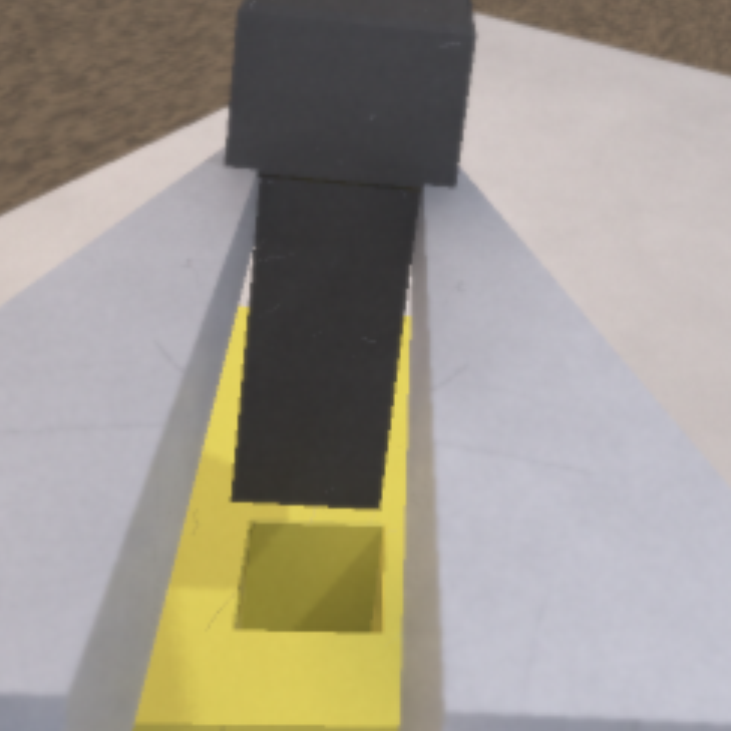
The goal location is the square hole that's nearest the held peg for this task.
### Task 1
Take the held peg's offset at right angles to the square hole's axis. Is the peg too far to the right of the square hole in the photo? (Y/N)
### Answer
N
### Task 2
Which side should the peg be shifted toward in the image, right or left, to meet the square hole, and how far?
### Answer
Right, 2.1 mm
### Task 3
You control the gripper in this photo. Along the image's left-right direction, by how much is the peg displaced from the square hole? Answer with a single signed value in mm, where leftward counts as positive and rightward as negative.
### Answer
+2.1 mm
